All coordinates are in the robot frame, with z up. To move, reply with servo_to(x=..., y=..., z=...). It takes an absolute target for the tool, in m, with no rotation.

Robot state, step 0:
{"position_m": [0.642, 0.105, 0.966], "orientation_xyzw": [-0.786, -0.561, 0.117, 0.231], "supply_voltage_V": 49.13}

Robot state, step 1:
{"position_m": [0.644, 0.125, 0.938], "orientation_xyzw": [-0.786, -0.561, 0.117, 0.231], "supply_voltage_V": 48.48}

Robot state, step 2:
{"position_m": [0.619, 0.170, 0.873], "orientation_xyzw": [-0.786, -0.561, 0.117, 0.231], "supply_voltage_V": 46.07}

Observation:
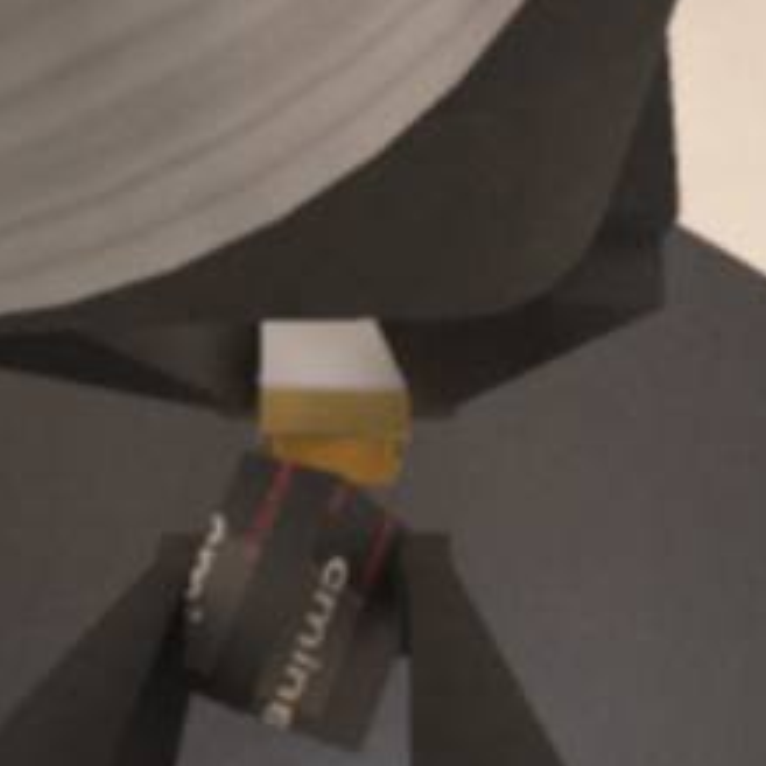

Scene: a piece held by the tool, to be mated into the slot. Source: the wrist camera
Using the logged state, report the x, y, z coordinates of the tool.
[0.619, 0.170, 0.873]
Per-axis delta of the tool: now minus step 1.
[-0.025, 0.045, -0.065]
